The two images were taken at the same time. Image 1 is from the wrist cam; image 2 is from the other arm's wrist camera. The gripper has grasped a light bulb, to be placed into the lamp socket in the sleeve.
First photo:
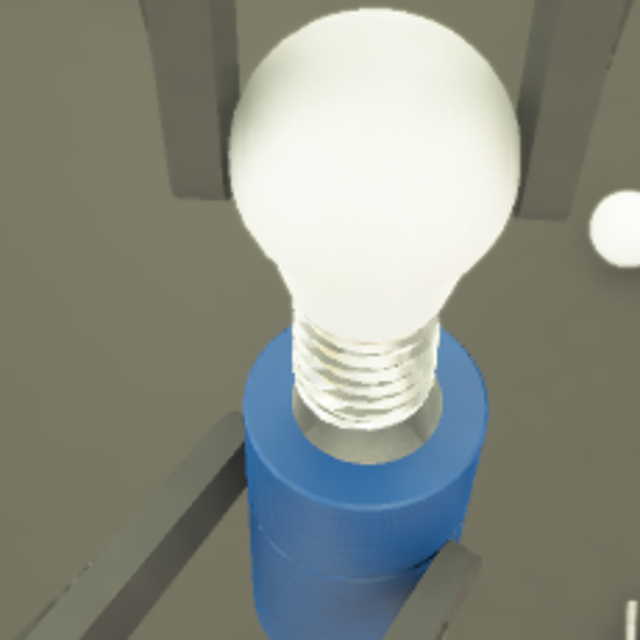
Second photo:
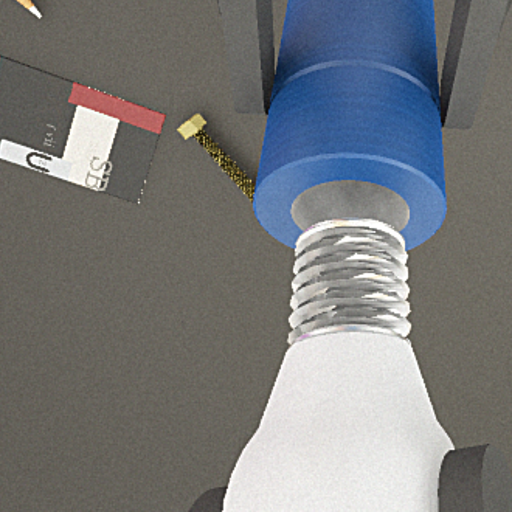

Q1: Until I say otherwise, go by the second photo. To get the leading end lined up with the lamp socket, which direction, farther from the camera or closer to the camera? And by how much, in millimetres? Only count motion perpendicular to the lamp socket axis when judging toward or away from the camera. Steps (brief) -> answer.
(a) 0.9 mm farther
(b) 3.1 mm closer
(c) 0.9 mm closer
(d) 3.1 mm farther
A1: The second photo: leading end at [351, 243], lamp socket at [350, 214]
The first photo: leading end at [363, 376], lamp socket at [368, 398]
Let g be the gap along the axis, d the offset away from the second photo's camera, and s the offset to the right in the second photo
s ≈ 0.2 mm
In the second photo it looks 3.5 mm out along the axis: 0.84 g + 0.54 d = 3.5
In the first photo it looks -0.6 mm across the axis (right is positive): 0.47 d - 0.88 s = -0.6
Solving: g = 4.7 mm, d = -0.9 mm
Final answer: a
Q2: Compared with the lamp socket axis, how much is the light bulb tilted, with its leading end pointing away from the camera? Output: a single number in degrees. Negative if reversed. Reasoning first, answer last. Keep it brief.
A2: Leading end at [351, 243]
20 mm back along its center line: [349, 412]
If it were straight, that would be at [342, 411]
The difference has a component of 1.8 px farther from the camera
At about 2.9 px/mm, that's 1.8 / 2.9 = 0.6 mm
Its rear end leans asin(0.6 / 20) = 2° that way, so its leading end points closer to the camera
Final answer: -2
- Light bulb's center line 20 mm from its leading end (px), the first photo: [372, 235]
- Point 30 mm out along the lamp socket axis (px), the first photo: [386, 195]
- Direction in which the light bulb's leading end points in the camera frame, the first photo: [-0.11, 0.70, 0.71]
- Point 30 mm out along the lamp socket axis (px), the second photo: [337, 469]
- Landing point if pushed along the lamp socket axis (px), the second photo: [352, 211]
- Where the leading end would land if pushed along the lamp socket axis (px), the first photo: [361, 403]
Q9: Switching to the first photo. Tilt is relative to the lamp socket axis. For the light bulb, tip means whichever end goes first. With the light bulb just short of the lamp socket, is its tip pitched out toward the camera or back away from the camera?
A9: Out toward the camera
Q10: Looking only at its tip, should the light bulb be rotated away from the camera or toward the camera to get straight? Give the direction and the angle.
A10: Away from the camera, 3°
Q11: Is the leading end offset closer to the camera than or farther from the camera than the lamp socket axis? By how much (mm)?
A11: 0.7 mm closer
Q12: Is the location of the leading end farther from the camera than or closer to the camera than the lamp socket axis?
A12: Closer
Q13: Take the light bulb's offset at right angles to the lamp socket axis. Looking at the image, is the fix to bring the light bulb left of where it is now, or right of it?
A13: The fix is to bring it right.
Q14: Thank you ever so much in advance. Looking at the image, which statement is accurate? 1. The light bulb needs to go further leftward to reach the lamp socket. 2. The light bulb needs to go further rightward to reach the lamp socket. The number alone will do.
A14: 2
